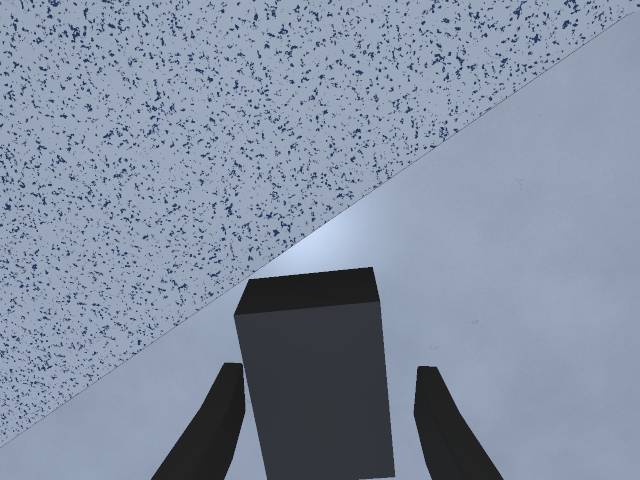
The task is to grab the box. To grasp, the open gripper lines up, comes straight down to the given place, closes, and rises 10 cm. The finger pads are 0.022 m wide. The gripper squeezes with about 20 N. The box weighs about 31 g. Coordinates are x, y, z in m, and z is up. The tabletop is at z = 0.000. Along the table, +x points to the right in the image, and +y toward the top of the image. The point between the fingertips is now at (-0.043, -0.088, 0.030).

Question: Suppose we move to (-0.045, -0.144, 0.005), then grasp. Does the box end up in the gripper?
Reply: No.

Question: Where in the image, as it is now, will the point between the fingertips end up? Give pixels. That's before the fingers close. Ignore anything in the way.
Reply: (325, 456)

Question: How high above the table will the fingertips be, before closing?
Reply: 0.005 m
